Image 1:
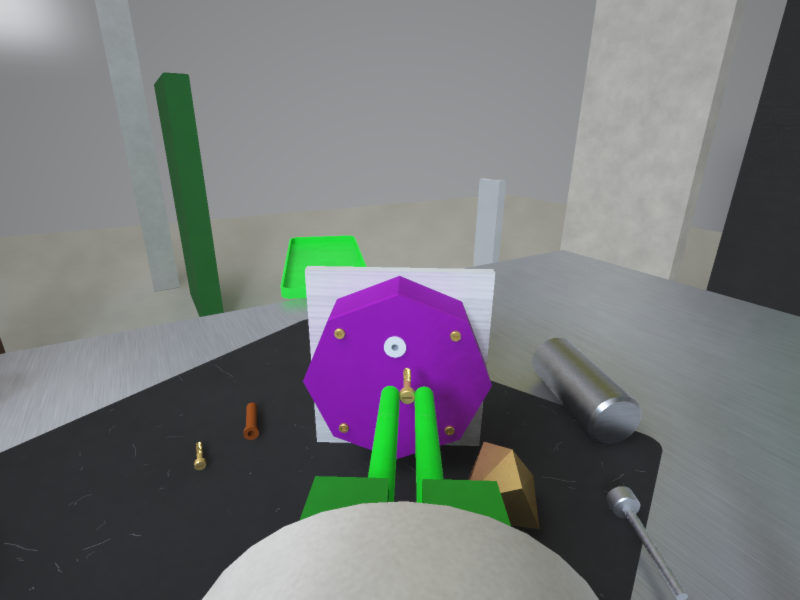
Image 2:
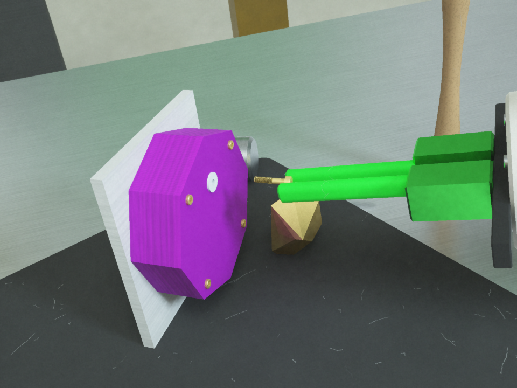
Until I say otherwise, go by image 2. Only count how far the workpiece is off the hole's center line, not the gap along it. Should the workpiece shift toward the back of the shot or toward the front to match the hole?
Toward the front

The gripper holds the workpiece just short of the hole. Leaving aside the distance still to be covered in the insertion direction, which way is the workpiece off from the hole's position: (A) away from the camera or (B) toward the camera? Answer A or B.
A

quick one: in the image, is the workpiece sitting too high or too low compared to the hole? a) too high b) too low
a
